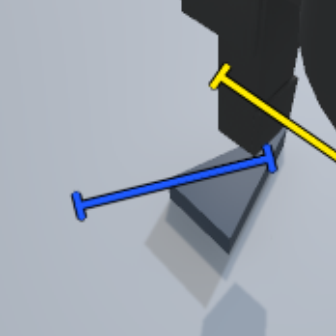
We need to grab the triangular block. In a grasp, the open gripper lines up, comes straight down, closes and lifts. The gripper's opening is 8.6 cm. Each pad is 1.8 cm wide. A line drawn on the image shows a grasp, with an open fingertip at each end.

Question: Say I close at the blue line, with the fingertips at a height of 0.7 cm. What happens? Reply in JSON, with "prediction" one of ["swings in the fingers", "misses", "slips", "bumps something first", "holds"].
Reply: {"prediction": "bumps something first"}
